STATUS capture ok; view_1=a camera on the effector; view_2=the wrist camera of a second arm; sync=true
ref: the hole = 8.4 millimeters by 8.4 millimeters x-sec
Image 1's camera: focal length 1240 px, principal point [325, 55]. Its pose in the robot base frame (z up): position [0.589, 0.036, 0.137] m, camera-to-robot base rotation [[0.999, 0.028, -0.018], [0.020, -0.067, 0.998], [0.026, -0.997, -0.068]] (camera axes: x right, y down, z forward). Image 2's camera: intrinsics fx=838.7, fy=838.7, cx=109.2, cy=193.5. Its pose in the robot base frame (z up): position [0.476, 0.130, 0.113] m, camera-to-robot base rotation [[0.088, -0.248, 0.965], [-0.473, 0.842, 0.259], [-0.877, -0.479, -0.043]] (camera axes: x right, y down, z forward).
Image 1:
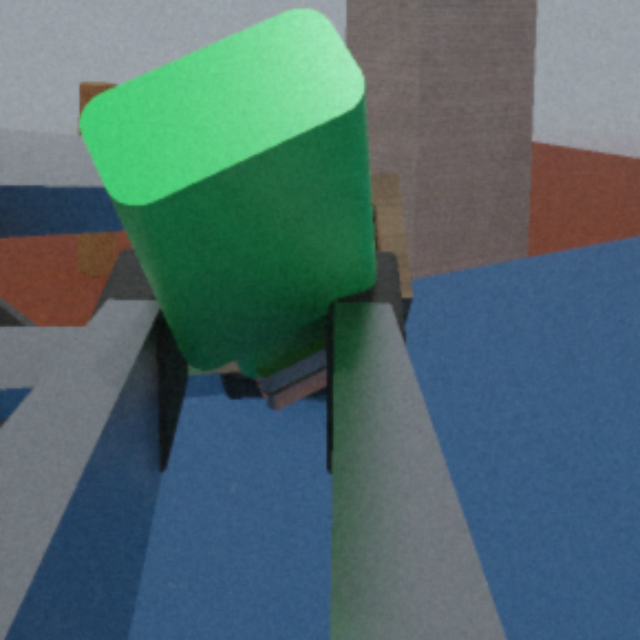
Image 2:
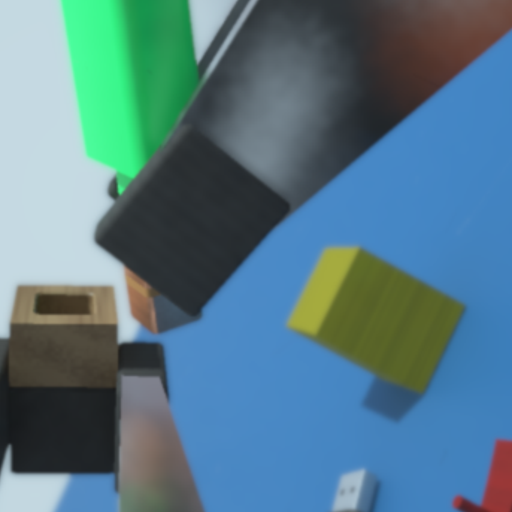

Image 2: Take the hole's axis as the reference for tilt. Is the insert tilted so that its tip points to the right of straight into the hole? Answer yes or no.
yes
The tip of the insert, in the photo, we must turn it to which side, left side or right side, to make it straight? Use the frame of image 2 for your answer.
left
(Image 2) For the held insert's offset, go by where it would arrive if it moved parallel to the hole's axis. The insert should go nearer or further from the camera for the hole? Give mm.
Further, 6.5 mm.
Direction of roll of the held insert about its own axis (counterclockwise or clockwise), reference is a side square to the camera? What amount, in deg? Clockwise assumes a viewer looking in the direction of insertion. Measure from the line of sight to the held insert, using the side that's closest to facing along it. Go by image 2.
24° counterclockwise
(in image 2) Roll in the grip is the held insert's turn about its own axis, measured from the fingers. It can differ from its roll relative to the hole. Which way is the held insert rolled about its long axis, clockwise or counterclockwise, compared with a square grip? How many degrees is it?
27° counterclockwise
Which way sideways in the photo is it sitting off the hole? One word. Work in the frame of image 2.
right
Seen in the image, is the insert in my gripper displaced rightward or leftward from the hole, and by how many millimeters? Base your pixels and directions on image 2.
Rightward, 14.5 mm
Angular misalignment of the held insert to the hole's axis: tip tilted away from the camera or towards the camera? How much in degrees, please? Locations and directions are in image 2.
3° away
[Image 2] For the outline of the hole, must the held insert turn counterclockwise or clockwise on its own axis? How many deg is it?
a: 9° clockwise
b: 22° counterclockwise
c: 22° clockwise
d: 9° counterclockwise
c
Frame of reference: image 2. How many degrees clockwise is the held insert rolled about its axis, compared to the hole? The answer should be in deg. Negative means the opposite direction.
-22
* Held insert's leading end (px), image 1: [289, 366]
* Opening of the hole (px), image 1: [341, 239]
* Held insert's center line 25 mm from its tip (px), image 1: [267, 278]
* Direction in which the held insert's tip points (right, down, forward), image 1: [0.06, 0.54, 0.84]
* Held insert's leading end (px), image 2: [166, 317]
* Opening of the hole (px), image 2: [64, 303]
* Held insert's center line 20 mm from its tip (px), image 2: [147, 179]
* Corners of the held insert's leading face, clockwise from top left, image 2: [128, 316], [178, 299], [206, 318], [154, 336]
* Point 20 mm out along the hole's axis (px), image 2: [66, 169]
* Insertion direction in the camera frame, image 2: [-0.02, 0.97, 0.25]
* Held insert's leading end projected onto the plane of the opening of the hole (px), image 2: [166, 323]
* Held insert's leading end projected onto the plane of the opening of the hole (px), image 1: [289, 367]
